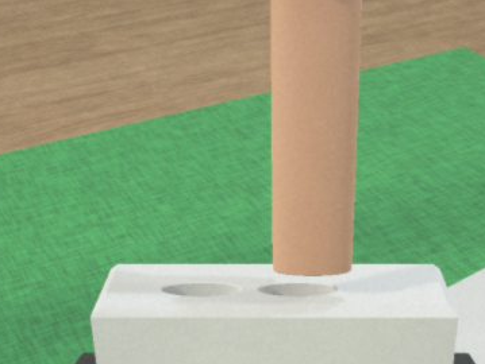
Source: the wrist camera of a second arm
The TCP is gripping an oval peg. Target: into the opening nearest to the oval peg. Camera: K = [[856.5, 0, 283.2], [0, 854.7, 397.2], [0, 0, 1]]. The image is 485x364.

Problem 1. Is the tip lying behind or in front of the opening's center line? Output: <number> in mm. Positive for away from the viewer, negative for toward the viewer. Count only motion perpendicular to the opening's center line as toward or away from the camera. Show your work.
Tip at (312, 271), opening at (297, 288)
Gap along the axis ≈ 4.4 mm
Pushed straight in, it lands at (311, 299)
Its miss has a component of 10.6 px toward the viewer
Scale that way ≈ 2.84 px/mm
Offset = 10.6 / 2.84 = 3.7 mm
Answer: -3.7
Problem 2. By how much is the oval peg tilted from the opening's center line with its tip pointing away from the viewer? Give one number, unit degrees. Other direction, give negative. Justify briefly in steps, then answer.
Tip at (312, 271)
30 mm back along its center line: (315, 46)
If it were straight, that would be at (316, 48)
The difference has a component of 2.0 px away from the viewer
At about 1.39 px/mm, that's 2.0 / 1.39 = 1.4 mm
Its tail end leans asin(1.4 / 30) = 3° that way, so its tip points toward the viewer
Answer: -3
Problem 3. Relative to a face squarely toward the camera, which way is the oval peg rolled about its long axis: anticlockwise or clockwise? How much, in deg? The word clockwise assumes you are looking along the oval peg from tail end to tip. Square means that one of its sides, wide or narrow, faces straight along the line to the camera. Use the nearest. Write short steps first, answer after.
Across its tip, its midline runs from (273, 271) to (350, 271)
Square to the camera, that would run from (273, 270) to (350, 271)
So it's rolled about 2° anticlockwise
Answer: Anticlockwise, 2 degrees
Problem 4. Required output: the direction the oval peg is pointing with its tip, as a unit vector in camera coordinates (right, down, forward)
[0.00, 0.88, 0.48]
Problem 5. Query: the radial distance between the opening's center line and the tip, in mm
4.2 mm
